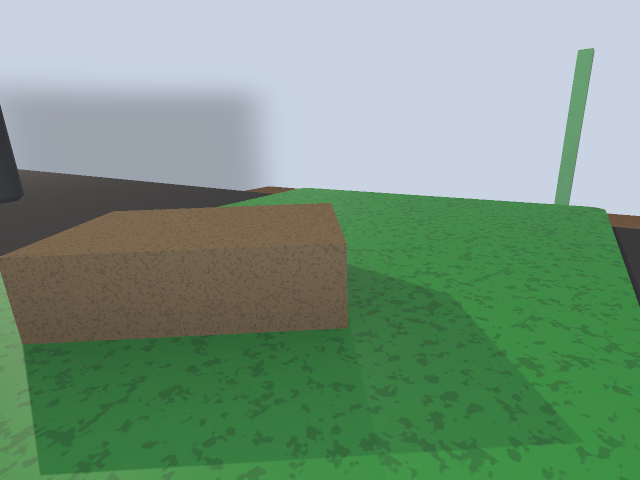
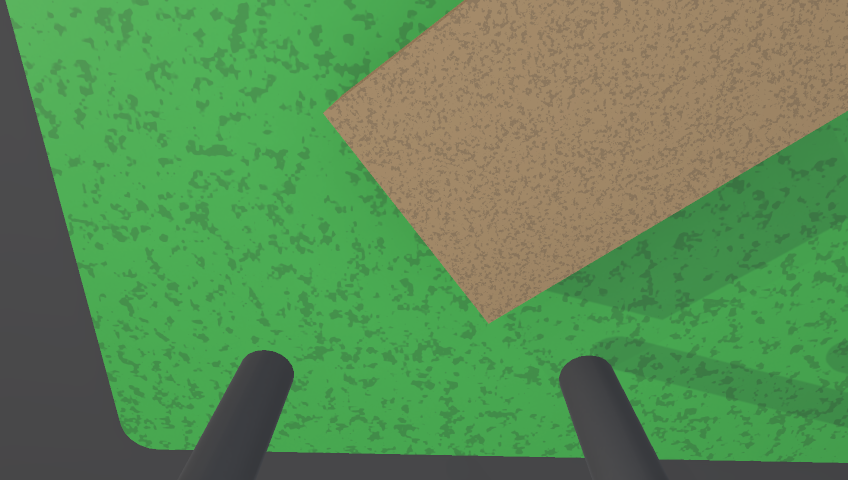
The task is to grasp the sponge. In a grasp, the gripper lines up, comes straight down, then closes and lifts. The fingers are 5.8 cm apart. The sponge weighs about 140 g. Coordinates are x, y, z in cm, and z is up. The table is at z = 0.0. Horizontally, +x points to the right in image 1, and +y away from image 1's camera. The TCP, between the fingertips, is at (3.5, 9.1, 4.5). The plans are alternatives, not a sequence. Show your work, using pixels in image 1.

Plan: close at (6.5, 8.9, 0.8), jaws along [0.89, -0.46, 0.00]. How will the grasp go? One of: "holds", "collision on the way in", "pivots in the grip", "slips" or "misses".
Open fingertips: (35, 295) and (148, 331)
Their height above the table: 0.8 cm
Way in: clear.
The fingers overlap it by 2.0 cm from their tips.
They meet a corner or a slope.
That's too steep for friction to hold.
Answer: slips

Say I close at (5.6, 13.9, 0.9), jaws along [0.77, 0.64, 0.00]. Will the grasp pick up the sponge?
Open fingertips: (54, 272) and (197, 241)
Their height above the table: 0.9 cm
Way in: clear.
The fingers overlap it by 1.8 cm from their tips.
They meet a corner or a slope.
That's too steep for friction to hold.
Answer: No.
